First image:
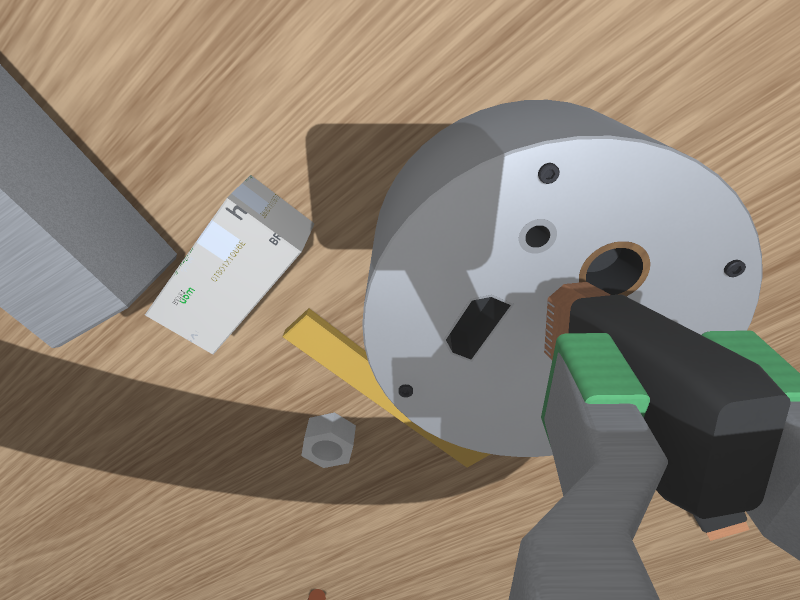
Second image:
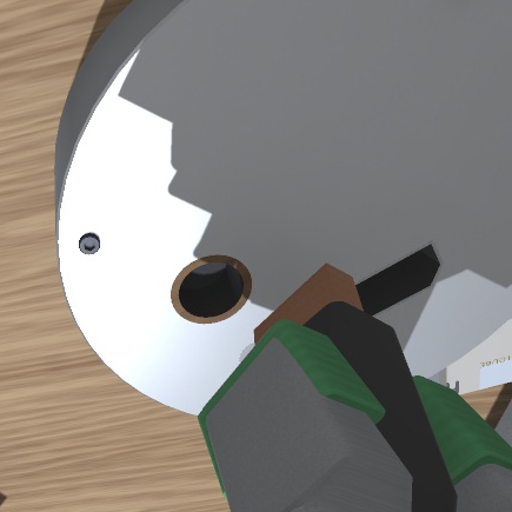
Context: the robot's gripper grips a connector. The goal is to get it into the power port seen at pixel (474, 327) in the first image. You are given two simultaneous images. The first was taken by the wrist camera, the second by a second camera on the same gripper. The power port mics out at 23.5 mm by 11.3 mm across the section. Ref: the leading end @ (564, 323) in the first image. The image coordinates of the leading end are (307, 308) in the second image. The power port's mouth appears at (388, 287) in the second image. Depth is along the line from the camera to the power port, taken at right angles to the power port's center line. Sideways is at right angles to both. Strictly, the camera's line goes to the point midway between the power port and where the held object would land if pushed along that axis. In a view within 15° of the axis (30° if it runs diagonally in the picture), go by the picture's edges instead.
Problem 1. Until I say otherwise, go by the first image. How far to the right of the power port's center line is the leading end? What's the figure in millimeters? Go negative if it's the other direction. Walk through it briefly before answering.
Leading end at (564, 323), power port at (474, 327)
Gap along the axis ≈ 11.0 mm
Pushed straight in, it lands at (552, 301)
Its miss has a component of 82.4 px to the right
Scale that way ≈ 3.41 px/mm
Offset = 82.4 / 3.41 = 24.2 mm
Final answer: 24.2
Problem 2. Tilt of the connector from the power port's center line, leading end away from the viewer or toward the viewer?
away
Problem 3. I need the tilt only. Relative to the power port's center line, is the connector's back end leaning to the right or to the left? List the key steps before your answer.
Leading end at (564, 323)
50 mm back along its center line: (716, 439)
If it were straight, that would be at (650, 492)
The difference has a component of 76.9 px to the right
At about 6.39 px/mm, that's 76.9 / 6.39 = 12.0 mm
Its back end leans asin(12.0 / 50) = 14° that way, so its leading end points to the left
Final answer: right
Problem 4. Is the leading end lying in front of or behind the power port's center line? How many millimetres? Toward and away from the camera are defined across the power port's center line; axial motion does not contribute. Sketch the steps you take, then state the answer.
The first image: leading end at (564, 323), power port at (474, 327)
The second image: leading end at (307, 308), power port at (388, 287)
Let g be the gap along the axis, d the offset away from the first image's camera, and s the offset to the right in the first image
s ≈ 24.2 mm
In the first image it looks 3.7 mm out along the axis: 0.61 g + 0.78 d - 0.12 s = 3.7
In the second image it looks -6.7 mm out along the axis: 0.69 g - 0.41 d - 0.6 s = -6.7
Solving: g = 11.2 mm, d = -0.3 mm
Final answer: in front, 0.3 mm
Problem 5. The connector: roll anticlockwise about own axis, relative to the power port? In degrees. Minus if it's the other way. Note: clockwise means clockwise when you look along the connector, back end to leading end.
27
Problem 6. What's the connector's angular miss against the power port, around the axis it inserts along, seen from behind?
27 degrees counterclockwise
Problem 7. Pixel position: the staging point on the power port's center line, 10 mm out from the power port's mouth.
(478, 348)
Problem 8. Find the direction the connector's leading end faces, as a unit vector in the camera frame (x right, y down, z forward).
[-0.15, -0.32, 0.94]
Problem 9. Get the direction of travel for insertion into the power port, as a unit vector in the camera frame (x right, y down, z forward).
[0.01, -0.53, 0.85]
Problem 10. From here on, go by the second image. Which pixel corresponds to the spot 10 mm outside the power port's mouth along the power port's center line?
(413, 310)
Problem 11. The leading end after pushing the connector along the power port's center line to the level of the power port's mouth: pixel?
(288, 284)
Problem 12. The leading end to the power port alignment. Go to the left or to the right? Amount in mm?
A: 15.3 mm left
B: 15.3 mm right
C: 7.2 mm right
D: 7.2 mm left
B
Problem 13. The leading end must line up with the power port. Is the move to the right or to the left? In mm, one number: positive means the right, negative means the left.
15.3
